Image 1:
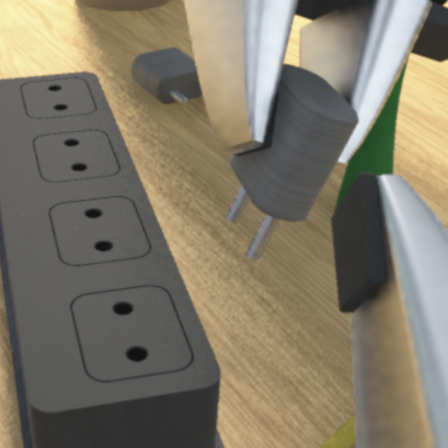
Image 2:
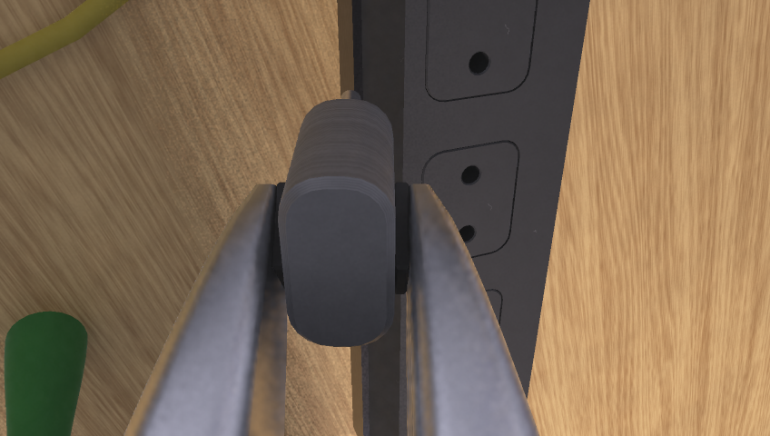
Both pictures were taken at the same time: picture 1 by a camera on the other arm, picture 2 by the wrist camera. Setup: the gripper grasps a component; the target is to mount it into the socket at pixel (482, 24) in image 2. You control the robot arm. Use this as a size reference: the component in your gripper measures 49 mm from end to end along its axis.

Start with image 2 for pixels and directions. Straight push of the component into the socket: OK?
No. Swing the component's back end 21° to the right, pivoting on its tip. Move the component 37.6 mm to the right and 18.6 mm toward the top of the picture. Then push it straight in.
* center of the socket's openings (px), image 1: [129, 330]
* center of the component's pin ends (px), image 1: [241, 238]
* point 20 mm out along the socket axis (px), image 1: [129, 272]
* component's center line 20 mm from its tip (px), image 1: [270, 181]
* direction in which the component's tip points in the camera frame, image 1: [-0.35, 0.82, 0.46]
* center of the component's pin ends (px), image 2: [352, 139]
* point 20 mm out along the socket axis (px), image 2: [527, 47]
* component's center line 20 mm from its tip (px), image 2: [347, 183]
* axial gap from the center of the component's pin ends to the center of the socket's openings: 12.5 mm
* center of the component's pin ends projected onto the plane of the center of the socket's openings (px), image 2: [335, 119]
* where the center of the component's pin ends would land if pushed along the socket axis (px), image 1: [238, 271]
